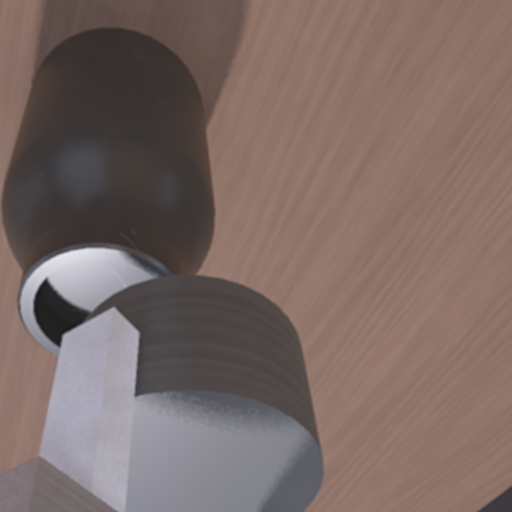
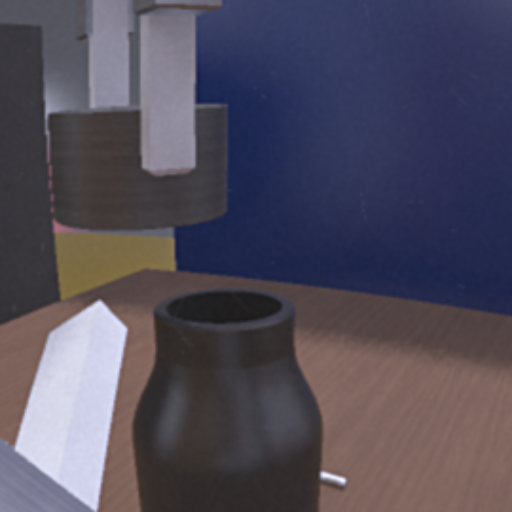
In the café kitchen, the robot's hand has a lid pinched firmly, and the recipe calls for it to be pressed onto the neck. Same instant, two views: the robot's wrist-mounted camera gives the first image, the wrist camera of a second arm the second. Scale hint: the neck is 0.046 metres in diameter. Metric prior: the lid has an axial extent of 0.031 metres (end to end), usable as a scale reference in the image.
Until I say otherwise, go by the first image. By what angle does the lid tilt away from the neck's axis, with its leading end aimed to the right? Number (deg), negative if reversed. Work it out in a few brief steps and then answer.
Leading end at [188, 366]
30 mm back along its center line: [188, 478]
If it were straight, that would be at [194, 482]
The difference has a component of 6.1 px to the left
At about 5.22 px/mm, that's 6.1 / 5.22 = 1.2 mm
Its tail end leans asin(1.2 / 30) = 2° that way, so its leading end points to the right
Answer: 2
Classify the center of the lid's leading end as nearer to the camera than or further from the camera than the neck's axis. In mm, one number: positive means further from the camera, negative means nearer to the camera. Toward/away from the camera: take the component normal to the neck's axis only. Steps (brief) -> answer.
The first image: leading end at [188, 366], neck at [103, 314]
The second image: leading end at [140, 211], neck at [224, 305]
Let g be the gap along the axis, d the offset away from the first image's camera, and s the offset to the right in the first image
s ≈ 20.8 mm
In the first image it looks 10.0 mm out along the axis: 0.68 g + 0.73 d - 0.06 s = 10.0
In the second image it looks 28.9 mm out along the axis: 0.96 g + 0.27 d + 0.07 s = 28.9
Solving: g = 32.9 mm, d = -15.2 mm
Answer: -15.2
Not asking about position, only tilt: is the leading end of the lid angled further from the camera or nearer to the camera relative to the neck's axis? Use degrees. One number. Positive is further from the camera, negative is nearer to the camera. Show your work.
Leading end at [188, 366]
30 mm back along its center line: [188, 478]
If it were straight, that would be at [194, 482]
The difference has a component of 4.3 px nearer to the camera
At about 2.85 px/mm, that's 4.3 / 2.85 = 1.5 mm
Its tail end leans asin(1.5 / 30) = 3° that way, so its leading end points further from the camera
Answer: 3
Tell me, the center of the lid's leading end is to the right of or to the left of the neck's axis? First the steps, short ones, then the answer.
Leading end at [188, 366], neck at [103, 314]
Gap along the axis ≈ 33.0 mm
Pushed straight on, it lands at [183, 271]
Its miss has a component of 78.9 px to the right
Scale that way ≈ 3.79 px/mm
Offset = 78.9 / 3.79 = 20.8 mm
Answer: Right
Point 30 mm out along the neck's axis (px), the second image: [221, 213]
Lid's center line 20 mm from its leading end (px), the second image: [138, 144]
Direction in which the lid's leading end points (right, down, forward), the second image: [-0.02, 0.87, 0.50]
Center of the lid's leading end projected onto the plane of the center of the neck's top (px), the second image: [146, 317]
